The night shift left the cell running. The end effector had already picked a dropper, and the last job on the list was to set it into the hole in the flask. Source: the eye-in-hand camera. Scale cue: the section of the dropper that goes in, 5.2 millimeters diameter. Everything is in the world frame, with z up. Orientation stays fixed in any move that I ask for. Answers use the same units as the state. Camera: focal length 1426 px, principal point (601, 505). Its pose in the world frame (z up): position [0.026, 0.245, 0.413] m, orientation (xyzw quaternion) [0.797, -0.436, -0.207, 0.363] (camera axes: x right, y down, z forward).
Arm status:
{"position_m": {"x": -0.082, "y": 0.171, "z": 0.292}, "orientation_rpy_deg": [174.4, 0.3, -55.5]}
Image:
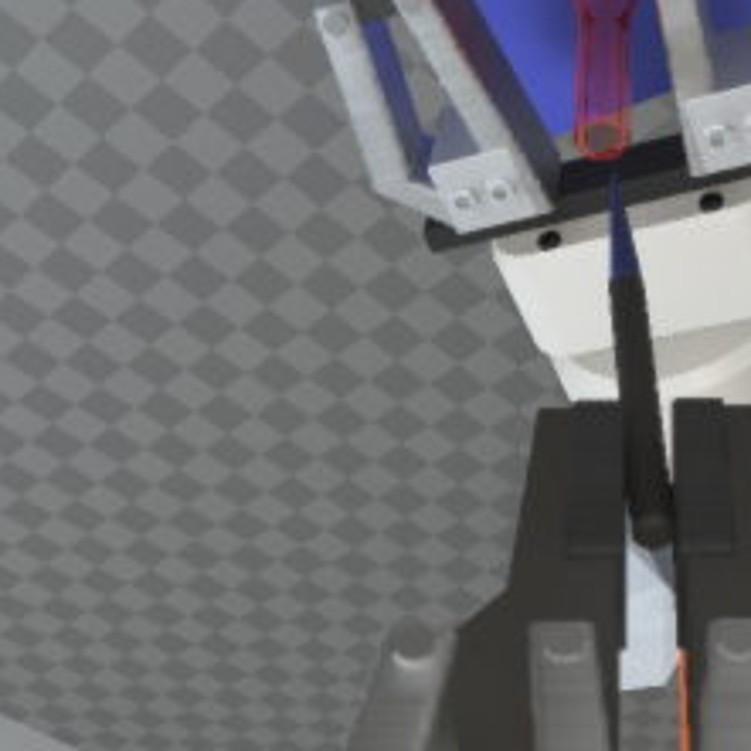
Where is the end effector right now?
{"x": -0.082, "y": 0.171, "z": 0.292}

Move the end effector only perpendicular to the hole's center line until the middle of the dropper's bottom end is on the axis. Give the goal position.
{"x": -0.083, "y": 0.173, "z": 0.292}
